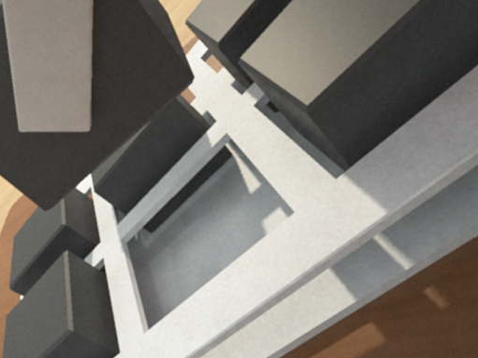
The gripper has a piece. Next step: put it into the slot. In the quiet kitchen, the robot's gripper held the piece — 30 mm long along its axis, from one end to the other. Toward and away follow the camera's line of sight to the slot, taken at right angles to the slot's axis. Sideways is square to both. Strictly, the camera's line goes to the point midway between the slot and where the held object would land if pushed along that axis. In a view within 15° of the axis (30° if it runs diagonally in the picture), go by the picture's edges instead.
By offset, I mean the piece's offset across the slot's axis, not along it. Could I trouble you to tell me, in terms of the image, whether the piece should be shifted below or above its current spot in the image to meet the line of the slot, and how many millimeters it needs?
Below, 10 mm

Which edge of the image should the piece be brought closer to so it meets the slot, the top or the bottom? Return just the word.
bottom

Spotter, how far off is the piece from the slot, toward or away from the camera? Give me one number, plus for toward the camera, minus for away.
+2 mm

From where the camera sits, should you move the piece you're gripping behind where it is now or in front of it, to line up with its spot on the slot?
Behind

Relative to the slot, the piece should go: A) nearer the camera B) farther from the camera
B

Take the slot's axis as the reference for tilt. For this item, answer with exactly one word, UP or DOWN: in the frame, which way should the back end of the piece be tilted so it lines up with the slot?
DOWN

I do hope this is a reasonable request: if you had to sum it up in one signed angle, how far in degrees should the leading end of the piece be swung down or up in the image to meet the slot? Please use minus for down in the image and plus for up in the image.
+6°

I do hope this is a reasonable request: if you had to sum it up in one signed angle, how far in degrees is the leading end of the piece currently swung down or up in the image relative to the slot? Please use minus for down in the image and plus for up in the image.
-6°

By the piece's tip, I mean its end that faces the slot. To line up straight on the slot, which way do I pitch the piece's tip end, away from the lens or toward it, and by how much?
Toward the lens, 2°

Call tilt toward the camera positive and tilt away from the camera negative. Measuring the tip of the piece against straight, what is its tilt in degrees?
-2°

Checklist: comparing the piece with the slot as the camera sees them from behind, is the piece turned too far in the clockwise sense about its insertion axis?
Yes

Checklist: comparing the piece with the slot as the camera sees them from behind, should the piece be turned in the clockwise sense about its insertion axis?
No
